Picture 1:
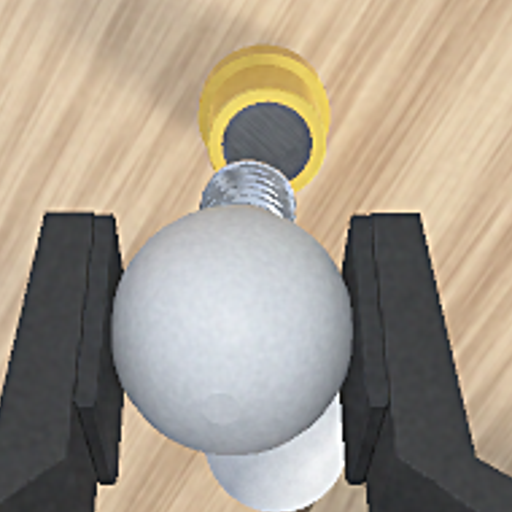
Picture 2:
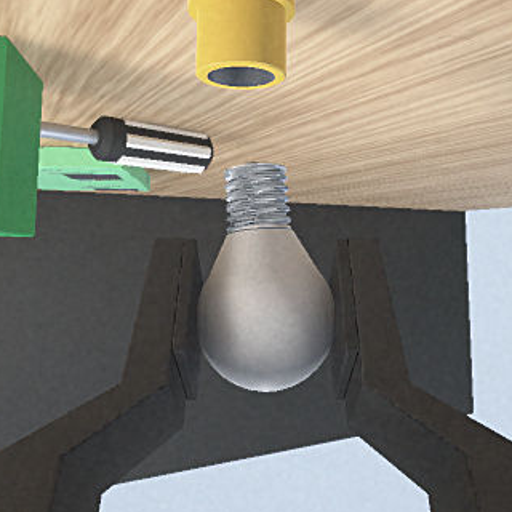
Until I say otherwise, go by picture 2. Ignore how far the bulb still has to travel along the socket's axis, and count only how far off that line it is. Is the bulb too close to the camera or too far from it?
Too close
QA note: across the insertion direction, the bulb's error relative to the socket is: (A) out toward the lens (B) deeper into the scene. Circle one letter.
A
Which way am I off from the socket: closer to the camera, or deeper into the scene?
Closer to the camera.
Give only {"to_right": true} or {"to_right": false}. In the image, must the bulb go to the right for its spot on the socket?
{"to_right": false}
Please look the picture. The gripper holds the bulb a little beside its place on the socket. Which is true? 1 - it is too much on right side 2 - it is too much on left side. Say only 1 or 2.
1
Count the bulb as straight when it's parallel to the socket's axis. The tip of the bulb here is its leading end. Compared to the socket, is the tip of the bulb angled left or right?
Left.
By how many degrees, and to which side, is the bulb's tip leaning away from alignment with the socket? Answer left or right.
4.3 degrees, left
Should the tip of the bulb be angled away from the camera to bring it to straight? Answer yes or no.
no
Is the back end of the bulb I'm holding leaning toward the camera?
Yes.
